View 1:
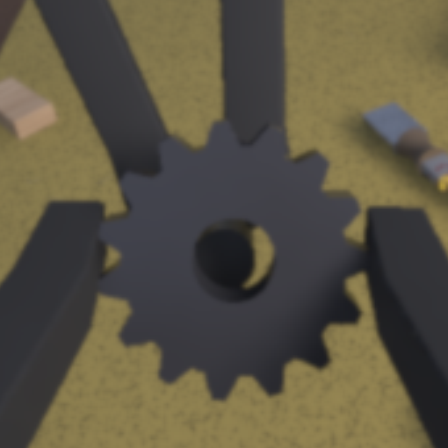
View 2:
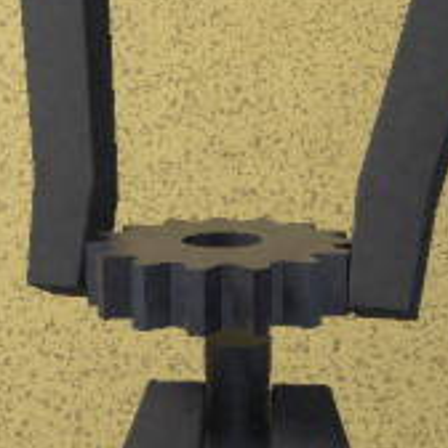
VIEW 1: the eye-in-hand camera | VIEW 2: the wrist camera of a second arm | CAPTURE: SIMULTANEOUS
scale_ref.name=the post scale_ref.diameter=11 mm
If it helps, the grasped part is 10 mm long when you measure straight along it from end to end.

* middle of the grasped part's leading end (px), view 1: [233, 248]
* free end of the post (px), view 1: [224, 260]
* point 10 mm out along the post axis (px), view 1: [223, 273]
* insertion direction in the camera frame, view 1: [0.03, 0.06, 1.00]
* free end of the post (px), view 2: [237, 337]
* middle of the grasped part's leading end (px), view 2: [222, 298]
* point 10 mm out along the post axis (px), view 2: [237, 277]
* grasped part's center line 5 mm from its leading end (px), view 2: [222, 268]
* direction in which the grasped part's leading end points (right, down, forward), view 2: [0.00, 0.99, 0.14]
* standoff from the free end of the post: 7.3 mm
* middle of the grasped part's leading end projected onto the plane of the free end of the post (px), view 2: [222, 342]
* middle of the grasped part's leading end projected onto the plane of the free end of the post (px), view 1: [233, 240]

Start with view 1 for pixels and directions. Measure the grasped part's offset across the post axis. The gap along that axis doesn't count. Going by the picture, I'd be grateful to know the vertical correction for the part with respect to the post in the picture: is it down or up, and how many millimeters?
Down, 3.4 mm

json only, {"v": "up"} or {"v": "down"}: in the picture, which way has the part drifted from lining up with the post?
{"v": "up"}

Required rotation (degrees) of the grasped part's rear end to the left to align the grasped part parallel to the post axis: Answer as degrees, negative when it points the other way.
0
